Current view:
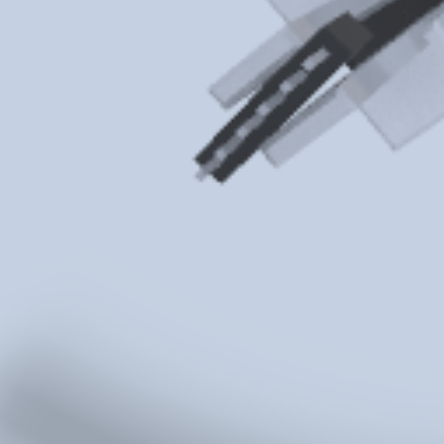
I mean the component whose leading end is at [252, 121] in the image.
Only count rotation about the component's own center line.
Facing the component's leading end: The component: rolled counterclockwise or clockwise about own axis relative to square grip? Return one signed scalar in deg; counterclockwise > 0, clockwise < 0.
7
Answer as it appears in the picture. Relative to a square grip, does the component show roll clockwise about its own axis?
no
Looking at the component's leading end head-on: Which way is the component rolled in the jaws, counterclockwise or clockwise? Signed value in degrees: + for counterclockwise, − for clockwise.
7
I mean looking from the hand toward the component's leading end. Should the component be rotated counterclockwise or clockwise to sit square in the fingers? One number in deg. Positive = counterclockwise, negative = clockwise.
7
